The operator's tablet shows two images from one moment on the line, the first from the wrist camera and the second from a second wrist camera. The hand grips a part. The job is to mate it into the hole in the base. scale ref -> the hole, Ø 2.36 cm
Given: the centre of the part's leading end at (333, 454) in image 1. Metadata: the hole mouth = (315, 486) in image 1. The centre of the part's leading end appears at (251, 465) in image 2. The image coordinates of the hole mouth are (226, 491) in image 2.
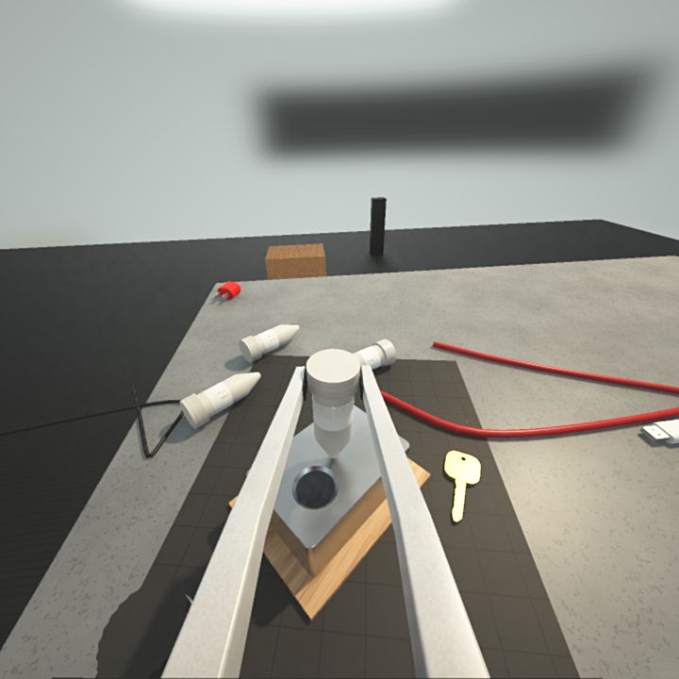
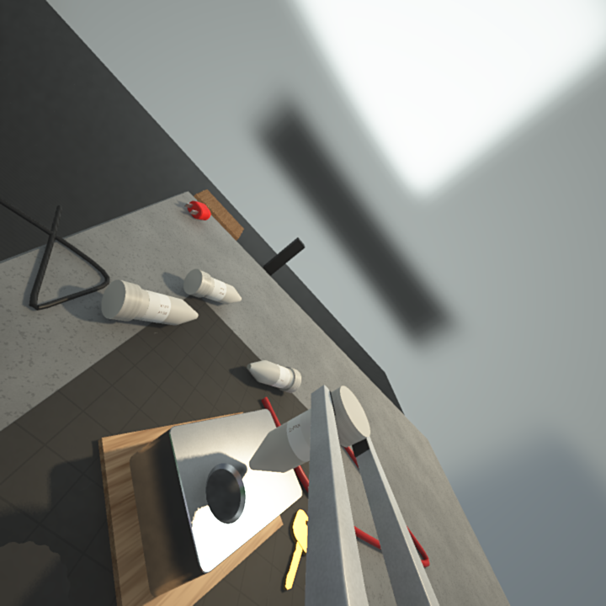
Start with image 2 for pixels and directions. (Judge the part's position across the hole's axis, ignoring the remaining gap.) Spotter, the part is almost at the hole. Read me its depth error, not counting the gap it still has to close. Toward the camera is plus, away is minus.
-21.1 mm
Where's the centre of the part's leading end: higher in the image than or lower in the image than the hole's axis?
Higher
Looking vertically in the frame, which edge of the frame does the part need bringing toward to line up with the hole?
The bottom edge
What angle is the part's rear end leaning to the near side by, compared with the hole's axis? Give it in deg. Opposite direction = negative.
-1
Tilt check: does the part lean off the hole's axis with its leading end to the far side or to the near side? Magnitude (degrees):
Near side, 1°
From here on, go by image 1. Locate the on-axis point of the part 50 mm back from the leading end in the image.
(333, 396)
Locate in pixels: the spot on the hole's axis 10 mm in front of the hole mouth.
(314, 476)
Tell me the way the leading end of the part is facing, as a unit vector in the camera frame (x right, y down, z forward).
[-0.01, 0.84, 0.55]
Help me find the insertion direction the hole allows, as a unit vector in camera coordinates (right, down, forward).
[0.02, 0.84, 0.54]
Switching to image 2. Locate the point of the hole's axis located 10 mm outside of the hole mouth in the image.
(240, 483)
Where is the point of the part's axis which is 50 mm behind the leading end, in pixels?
(320, 428)
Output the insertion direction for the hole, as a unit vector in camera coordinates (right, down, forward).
[-0.77, 0.58, 0.27]
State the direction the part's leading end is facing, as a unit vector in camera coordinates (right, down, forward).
[-0.79, 0.55, 0.27]
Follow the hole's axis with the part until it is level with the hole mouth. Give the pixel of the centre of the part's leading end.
(247, 467)
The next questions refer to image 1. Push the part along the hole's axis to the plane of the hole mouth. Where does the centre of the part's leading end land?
(333, 458)
